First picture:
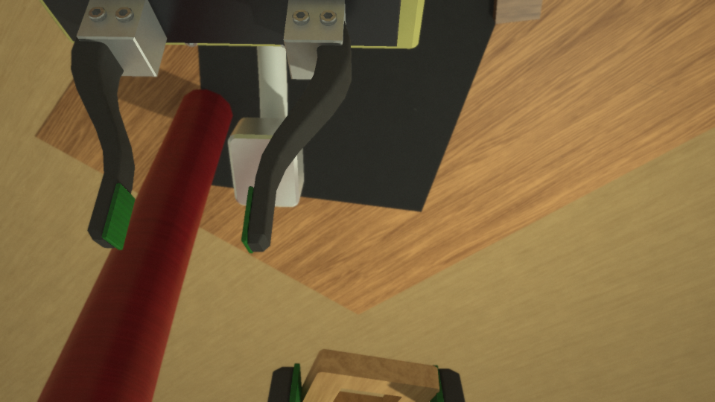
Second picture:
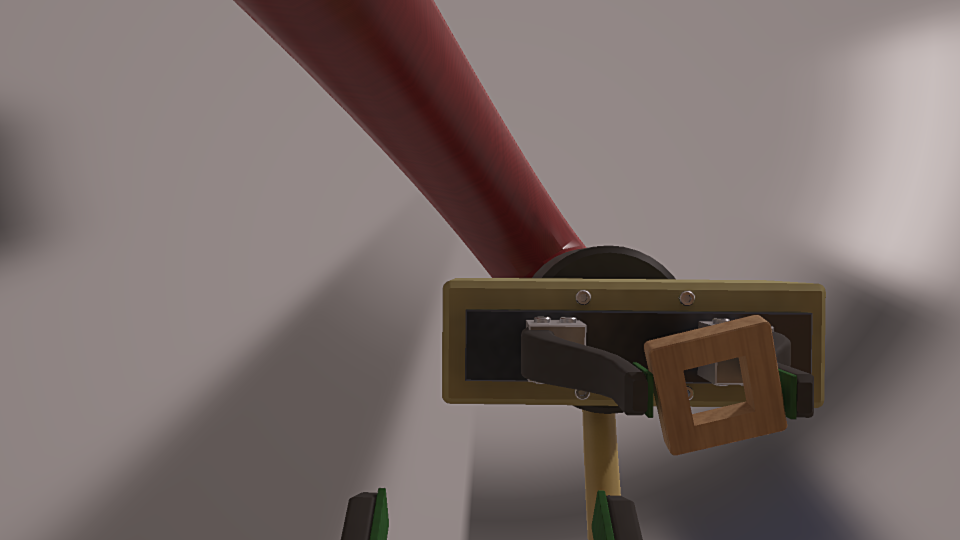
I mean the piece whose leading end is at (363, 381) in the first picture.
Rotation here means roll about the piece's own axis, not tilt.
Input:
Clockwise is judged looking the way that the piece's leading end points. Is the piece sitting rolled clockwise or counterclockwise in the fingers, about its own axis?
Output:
Clockwise
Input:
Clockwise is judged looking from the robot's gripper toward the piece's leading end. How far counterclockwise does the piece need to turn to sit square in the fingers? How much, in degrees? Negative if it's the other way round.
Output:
15
